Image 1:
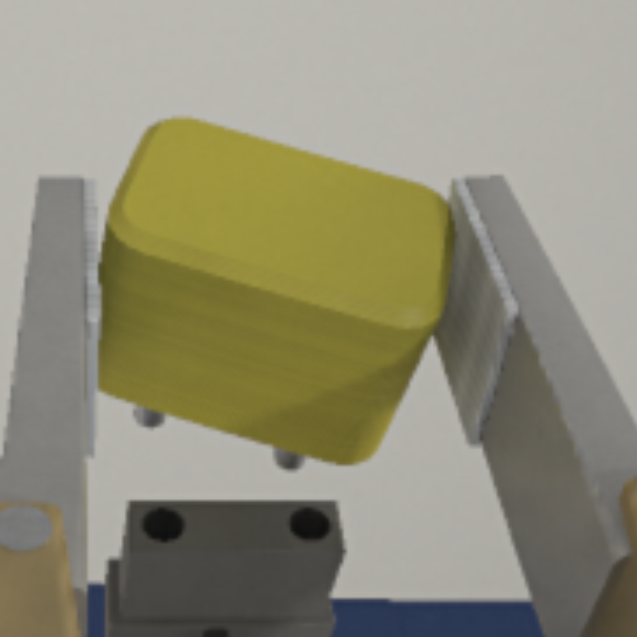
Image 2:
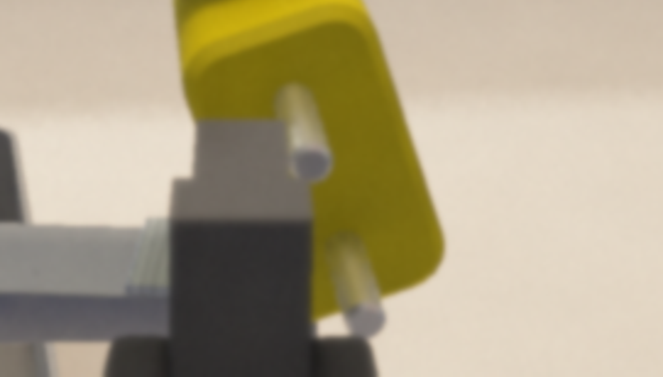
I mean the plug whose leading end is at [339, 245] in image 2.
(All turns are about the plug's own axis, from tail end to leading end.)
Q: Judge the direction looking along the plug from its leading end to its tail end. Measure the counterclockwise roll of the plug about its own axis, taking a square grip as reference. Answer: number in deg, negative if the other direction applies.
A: +19
